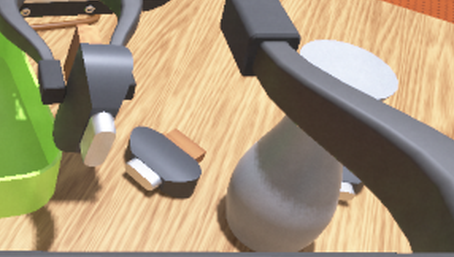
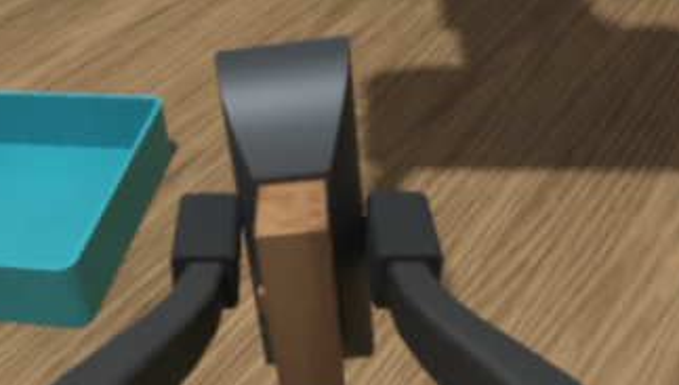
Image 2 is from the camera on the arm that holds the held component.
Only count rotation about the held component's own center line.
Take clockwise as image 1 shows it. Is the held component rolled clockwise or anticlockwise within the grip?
Clockwise
